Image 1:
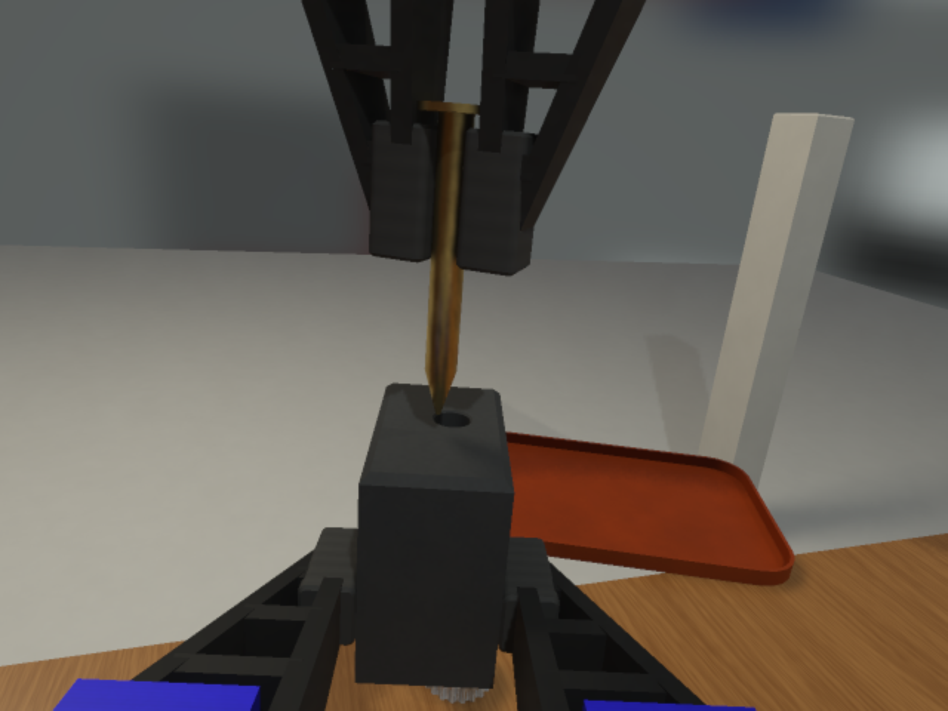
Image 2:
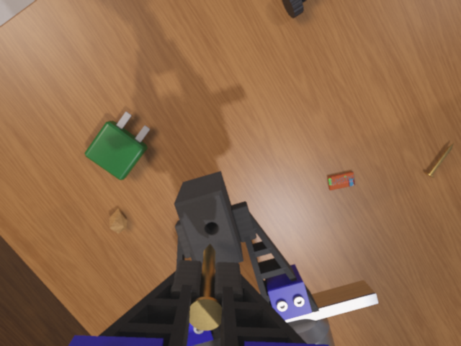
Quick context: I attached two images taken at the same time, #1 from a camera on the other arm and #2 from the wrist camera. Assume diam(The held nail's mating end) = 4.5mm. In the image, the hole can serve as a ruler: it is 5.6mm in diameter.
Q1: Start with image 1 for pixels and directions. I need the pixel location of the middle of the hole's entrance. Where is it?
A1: (452, 418)
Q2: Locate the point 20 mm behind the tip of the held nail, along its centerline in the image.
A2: (446, 276)
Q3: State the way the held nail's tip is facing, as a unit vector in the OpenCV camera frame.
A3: [-0.08, 0.94, 0.33]
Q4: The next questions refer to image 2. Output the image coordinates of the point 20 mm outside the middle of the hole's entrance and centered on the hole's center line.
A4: (210, 253)
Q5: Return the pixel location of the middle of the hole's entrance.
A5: (211, 228)
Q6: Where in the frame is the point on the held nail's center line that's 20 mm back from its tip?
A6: (208, 271)
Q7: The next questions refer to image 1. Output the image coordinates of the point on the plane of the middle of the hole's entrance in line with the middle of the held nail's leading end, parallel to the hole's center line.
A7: (436, 432)
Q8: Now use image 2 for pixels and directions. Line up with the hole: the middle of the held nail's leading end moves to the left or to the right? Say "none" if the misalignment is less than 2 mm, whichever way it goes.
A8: none
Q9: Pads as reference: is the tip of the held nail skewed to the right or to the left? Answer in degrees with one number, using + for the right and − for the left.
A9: 0
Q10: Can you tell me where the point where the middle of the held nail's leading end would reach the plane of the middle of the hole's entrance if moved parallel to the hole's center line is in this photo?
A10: (210, 241)
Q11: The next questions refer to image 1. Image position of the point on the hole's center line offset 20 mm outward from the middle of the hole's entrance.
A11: (461, 290)
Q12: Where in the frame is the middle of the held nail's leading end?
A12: (438, 413)
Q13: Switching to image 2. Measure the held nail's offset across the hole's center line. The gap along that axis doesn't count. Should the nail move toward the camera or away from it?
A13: toward
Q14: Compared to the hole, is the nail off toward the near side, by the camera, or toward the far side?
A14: Toward the far side, 5.4 mm.
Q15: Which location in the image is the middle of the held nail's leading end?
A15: (210, 244)
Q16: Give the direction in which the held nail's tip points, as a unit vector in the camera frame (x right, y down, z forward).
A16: [-0.03, -0.24, 0.97]
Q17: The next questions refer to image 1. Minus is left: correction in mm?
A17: 2.2 mm
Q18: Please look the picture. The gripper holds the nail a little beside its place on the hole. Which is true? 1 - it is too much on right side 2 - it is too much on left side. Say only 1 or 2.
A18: 2
